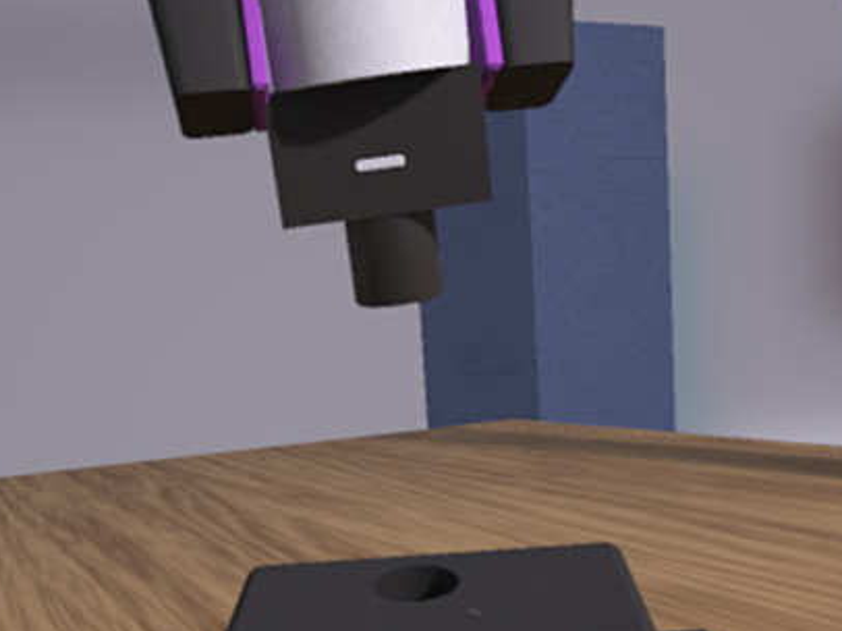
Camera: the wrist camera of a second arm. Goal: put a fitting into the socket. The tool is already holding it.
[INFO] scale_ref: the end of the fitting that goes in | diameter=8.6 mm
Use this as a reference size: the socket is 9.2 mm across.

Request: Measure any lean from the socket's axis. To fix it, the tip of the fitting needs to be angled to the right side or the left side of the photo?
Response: It needs to be angled to the left side.
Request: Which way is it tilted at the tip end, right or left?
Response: right
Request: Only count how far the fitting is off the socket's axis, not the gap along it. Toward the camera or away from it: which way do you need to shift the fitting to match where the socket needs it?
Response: Toward
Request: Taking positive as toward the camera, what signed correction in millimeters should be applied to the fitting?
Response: +1.3 mm
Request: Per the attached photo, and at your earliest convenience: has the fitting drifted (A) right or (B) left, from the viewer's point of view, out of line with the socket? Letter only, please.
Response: A
